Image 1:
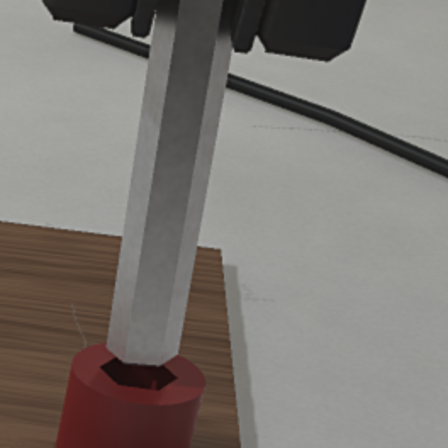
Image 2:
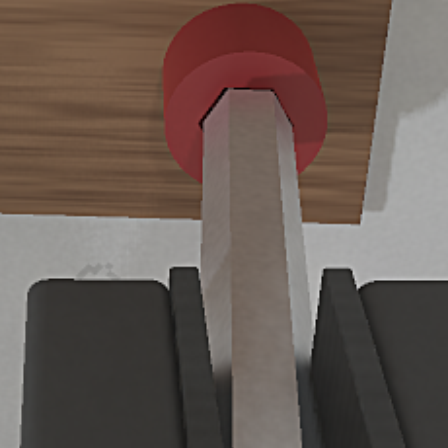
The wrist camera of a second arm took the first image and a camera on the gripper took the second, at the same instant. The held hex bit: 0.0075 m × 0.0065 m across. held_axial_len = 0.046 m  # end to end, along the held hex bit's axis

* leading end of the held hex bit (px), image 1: (141, 354)
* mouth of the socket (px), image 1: (138, 372)
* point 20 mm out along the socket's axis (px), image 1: (179, 191)
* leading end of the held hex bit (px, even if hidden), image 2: (247, 121)
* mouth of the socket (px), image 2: (245, 124)
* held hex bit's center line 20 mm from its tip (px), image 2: (252, 250)
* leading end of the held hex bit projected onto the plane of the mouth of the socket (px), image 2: (246, 112)
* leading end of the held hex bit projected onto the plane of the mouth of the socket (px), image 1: (138, 367)

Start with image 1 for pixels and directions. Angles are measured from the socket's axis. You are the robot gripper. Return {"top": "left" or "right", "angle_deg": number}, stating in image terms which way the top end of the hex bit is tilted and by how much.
{"top": "left", "angle_deg": 3}

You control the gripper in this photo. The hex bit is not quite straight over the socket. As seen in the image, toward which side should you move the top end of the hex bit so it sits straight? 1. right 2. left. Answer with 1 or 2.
1

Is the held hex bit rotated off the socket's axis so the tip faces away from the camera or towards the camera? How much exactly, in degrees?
1 deg towards

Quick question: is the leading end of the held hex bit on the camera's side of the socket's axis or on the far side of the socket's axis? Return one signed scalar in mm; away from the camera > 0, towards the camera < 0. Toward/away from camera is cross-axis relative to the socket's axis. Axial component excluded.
1

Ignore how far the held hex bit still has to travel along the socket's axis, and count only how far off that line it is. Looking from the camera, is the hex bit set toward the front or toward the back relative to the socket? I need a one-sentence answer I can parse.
It is set toward the back.

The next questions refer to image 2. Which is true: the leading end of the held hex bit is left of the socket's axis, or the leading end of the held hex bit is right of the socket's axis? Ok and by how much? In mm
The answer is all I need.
0 mm

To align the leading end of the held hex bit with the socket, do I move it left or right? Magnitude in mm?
0 mm
